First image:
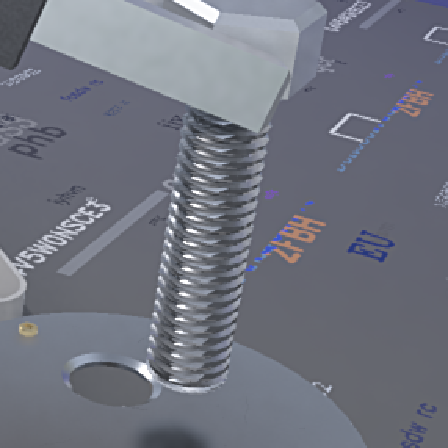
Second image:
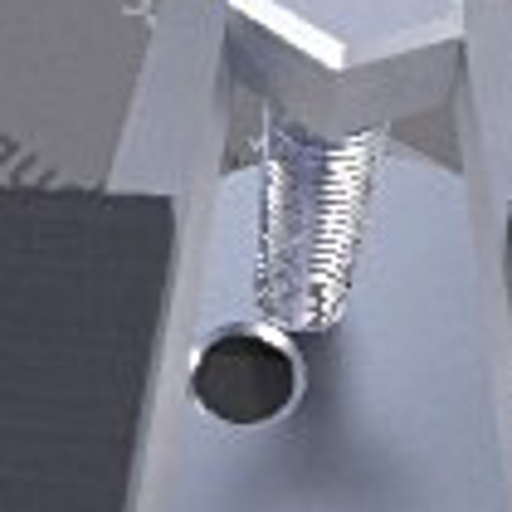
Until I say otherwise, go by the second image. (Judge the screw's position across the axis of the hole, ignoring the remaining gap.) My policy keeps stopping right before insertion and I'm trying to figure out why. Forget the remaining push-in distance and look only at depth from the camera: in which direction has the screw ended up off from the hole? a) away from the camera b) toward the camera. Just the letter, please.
a

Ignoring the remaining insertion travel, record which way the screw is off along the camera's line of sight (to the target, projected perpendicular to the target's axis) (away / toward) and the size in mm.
Away, 14 mm

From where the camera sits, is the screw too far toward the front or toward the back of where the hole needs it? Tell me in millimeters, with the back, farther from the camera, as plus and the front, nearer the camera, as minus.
+14 mm

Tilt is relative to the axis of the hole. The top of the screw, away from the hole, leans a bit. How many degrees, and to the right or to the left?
3° to the right

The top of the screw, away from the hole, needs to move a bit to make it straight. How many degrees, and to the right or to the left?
3° to the left

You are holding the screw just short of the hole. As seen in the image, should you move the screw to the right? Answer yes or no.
No
